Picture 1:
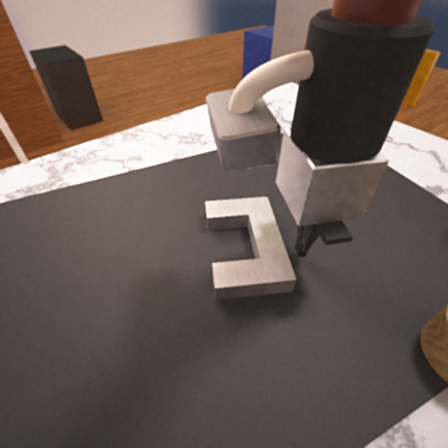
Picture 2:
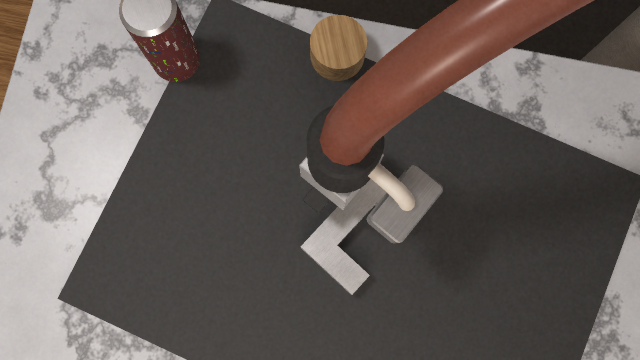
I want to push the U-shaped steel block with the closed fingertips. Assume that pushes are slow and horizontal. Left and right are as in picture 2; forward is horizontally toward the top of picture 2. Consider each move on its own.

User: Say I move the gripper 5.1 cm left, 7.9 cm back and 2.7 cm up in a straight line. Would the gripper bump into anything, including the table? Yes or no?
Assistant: No

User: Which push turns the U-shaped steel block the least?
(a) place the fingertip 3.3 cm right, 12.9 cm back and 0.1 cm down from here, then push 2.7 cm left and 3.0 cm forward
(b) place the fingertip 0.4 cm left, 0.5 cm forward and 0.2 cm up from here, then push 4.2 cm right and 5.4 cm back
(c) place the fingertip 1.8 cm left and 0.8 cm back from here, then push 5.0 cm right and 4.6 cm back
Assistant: (c)

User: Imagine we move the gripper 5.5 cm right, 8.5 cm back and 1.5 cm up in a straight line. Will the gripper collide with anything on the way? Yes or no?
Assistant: Yes

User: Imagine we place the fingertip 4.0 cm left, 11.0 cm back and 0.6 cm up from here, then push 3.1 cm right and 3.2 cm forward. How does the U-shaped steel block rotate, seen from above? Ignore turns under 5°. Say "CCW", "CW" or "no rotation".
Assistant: no rotation

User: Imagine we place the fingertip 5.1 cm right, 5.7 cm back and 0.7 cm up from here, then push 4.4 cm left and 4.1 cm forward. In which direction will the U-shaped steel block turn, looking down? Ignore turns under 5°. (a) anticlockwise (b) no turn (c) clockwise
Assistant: a

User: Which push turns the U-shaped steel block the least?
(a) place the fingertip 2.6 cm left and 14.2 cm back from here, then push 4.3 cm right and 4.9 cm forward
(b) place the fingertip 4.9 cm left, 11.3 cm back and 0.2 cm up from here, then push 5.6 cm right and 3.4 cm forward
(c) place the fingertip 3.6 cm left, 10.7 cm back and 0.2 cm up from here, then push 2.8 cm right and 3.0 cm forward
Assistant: (c)

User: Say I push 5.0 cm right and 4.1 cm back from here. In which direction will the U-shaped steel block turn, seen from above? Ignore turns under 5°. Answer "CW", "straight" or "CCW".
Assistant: CW

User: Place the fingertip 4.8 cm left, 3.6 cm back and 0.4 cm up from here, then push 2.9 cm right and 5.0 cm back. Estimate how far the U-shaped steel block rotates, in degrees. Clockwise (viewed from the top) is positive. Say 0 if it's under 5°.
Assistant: -20

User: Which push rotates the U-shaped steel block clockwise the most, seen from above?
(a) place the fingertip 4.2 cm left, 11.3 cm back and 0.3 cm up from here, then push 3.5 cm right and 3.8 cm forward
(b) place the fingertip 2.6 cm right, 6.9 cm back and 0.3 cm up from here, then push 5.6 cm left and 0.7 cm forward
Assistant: (b)

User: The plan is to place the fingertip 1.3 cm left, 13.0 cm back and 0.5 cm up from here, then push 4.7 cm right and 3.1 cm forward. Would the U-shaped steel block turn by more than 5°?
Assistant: Yes

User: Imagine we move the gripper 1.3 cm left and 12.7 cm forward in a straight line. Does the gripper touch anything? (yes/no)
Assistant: yes

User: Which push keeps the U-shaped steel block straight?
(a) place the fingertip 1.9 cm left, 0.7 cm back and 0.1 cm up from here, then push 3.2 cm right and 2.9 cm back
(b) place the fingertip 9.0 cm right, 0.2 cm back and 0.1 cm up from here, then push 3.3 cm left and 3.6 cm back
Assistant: (a)
